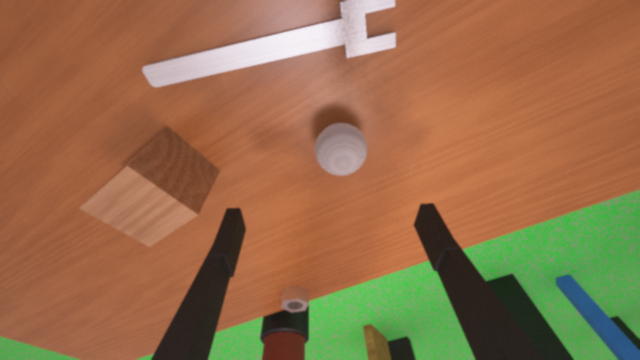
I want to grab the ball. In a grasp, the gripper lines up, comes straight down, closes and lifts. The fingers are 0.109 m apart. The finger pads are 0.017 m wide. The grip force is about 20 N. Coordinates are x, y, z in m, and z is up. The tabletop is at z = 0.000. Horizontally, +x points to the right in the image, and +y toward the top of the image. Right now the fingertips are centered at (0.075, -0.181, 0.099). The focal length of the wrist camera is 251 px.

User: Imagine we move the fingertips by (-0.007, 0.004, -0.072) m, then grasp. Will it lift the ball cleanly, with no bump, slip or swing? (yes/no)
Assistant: yes

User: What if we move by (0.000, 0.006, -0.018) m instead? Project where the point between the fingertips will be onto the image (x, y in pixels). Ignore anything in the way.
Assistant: (329, 191)

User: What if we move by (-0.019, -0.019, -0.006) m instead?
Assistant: (301, 230)

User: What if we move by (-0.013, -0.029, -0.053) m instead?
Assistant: (310, 197)

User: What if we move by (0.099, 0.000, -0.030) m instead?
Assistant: (462, 184)

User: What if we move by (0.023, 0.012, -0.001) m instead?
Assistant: (368, 200)

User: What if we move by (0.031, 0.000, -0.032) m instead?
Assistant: (369, 184)

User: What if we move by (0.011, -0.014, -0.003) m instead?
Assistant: (346, 227)

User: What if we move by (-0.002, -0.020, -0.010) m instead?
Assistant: (325, 225)
